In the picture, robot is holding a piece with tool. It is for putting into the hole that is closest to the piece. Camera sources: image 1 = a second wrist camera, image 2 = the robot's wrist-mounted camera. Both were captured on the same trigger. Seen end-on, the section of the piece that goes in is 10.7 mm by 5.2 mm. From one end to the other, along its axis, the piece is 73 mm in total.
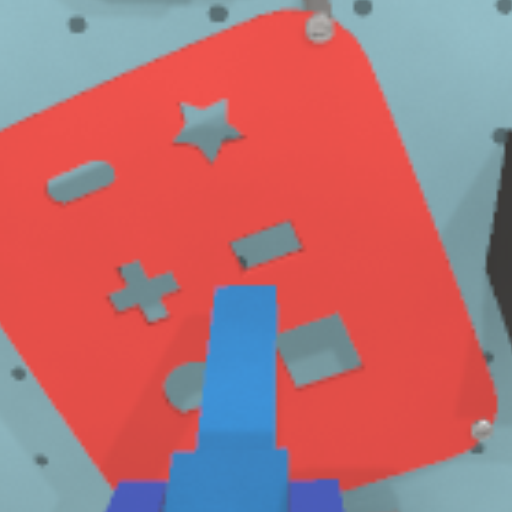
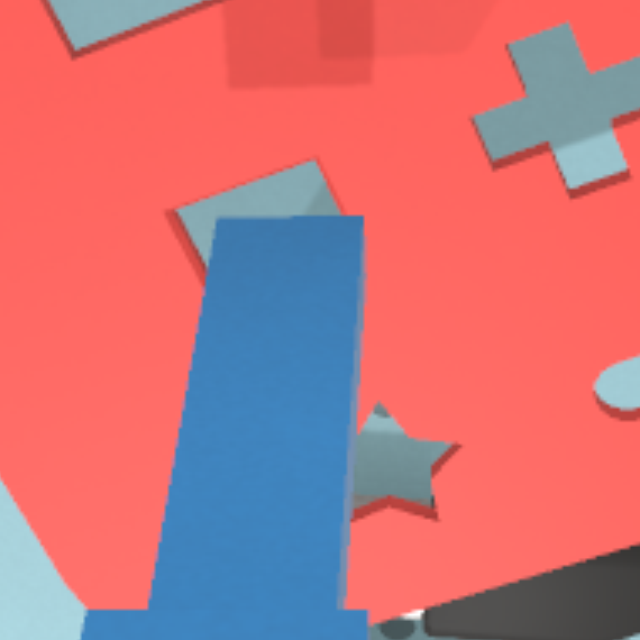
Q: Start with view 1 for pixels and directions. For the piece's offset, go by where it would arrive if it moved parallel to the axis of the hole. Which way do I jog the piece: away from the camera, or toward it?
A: toward
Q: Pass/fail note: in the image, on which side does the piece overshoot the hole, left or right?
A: Left
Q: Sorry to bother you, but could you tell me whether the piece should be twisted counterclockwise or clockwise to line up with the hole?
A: Counterclockwise
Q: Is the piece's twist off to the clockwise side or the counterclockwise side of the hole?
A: clockwise
